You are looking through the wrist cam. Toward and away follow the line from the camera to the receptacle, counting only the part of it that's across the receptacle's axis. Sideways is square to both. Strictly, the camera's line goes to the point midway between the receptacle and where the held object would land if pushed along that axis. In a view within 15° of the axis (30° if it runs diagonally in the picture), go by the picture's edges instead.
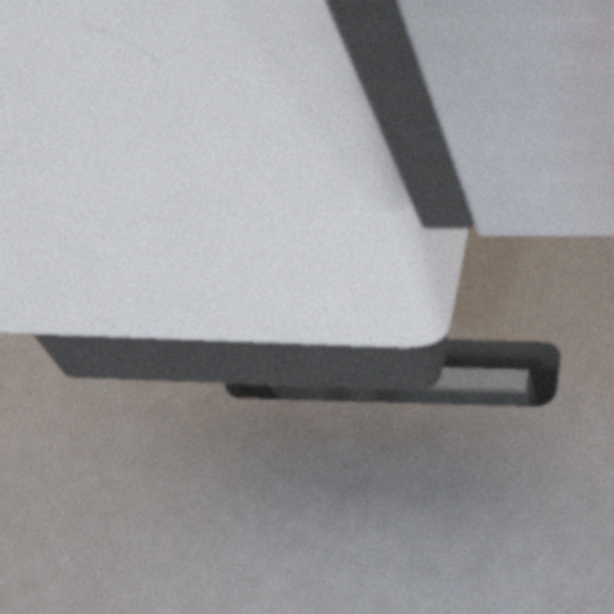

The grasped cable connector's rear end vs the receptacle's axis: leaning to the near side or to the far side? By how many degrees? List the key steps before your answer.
Leading end at [260, 355]
20 mm back along its center line: [105, 50]
If it were straight, that would be at [58, 94]
The difference has a component of 27.1 px to the far side
At about 15.77 px/mm, that's 27.1 / 15.77 = 1.7 mm
Its rear end leans asin(1.7 / 20) = 5° that way, so its leading end points to the near side
Answer: far side, 5°
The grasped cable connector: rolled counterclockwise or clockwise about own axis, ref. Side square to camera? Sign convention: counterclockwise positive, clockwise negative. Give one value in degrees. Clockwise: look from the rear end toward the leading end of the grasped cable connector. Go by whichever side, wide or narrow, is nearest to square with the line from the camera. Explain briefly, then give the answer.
Across its leading end, its midline runs from [71, 348] to [445, 361]
Square to the camera, that would run from [66, 426] to [431, 292]
So it's rolled about 32° clockwise
Answer: -32
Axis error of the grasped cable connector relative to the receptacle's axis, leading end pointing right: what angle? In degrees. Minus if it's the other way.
-8
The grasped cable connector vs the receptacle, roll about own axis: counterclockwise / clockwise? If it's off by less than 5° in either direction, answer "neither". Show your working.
Across its leading end, its midline runs from [71, 348] to [445, 361]
Matched to the receptacle, that would run from [73, 344] to [444, 366]
So it's rolled about 2° counterclockwise
Answer: neither
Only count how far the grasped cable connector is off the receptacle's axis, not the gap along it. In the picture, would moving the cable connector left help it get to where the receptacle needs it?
No
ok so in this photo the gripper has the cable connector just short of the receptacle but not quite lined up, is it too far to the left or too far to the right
too far to the left
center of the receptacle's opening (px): [394, 369]
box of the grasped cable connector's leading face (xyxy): [56, 318, 451, 393]
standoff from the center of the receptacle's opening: 6.2 mm
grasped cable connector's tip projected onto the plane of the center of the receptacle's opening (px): [299, 406]
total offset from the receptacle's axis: 6.8 mm
